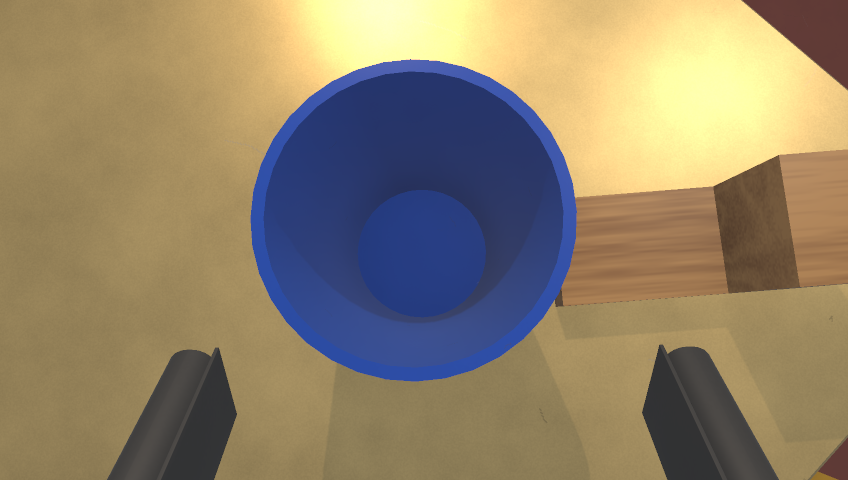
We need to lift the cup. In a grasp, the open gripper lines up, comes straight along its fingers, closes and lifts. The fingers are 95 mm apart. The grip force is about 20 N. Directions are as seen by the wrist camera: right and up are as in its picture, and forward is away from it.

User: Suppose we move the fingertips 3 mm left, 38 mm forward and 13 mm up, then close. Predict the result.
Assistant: It's held firmly, and lifts cleanly.

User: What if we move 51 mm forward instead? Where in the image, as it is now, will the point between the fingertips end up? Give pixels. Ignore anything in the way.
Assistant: (433, 342)

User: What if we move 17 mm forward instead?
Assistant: (436, 365)

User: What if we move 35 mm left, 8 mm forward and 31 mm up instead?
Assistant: (292, 244)

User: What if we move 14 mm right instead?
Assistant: (498, 380)

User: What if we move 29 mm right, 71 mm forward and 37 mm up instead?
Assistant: (516, 224)

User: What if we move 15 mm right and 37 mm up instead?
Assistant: (505, 215)

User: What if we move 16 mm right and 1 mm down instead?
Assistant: (509, 383)
